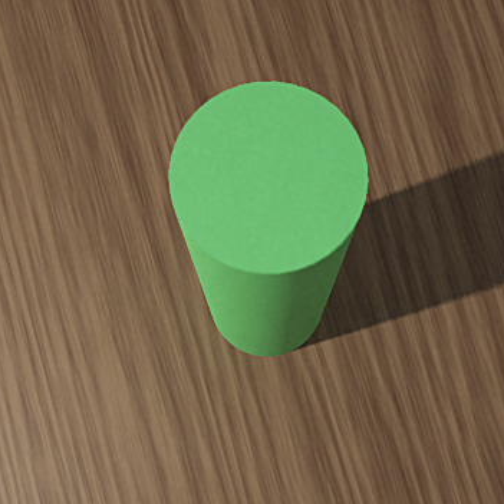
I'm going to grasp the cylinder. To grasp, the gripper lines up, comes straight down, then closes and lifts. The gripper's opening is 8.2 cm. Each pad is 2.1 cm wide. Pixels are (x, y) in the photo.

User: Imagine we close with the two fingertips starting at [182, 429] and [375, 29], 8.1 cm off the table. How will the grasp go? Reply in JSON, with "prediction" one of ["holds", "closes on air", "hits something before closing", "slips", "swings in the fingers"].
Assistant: {"prediction": "holds"}
